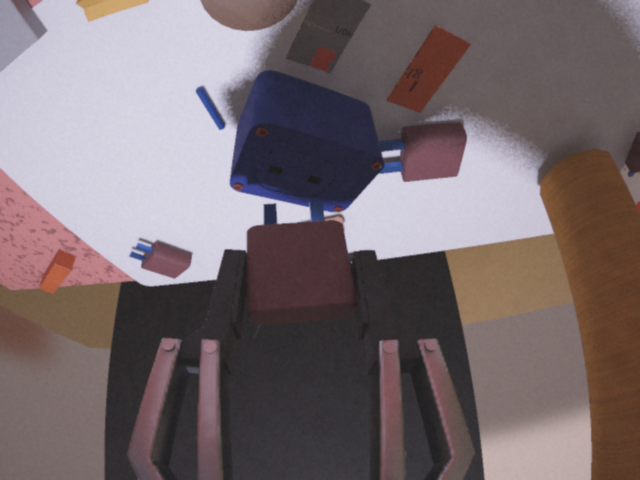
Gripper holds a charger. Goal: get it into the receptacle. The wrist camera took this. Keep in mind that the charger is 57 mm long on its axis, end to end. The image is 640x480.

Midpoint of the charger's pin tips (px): (292,203)
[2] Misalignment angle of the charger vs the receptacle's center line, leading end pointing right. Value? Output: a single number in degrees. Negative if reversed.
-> -2.7
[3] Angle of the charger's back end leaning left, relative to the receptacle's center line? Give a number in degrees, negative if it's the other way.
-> -2.7
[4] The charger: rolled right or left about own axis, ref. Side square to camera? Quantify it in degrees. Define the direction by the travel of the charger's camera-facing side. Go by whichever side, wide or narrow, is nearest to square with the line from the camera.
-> 2.0 degrees right
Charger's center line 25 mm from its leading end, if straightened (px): (293,249)
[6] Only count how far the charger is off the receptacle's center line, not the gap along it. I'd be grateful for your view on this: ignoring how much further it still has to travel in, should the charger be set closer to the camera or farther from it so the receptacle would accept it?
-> farther
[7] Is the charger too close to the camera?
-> Yes.
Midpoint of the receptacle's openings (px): (295,175)
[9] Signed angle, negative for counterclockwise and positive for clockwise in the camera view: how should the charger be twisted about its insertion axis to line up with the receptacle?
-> 22.7°
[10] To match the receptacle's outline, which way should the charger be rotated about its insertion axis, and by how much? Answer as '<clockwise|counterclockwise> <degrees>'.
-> clockwise 22.7
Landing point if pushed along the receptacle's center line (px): (292,172)
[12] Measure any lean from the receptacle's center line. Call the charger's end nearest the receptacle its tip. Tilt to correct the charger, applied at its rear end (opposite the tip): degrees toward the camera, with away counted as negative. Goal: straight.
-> -2.2°
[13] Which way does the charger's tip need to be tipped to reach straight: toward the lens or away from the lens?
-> Toward the lens, by 2.2°.
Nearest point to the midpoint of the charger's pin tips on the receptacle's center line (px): (296,206)
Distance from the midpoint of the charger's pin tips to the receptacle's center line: 3 mm
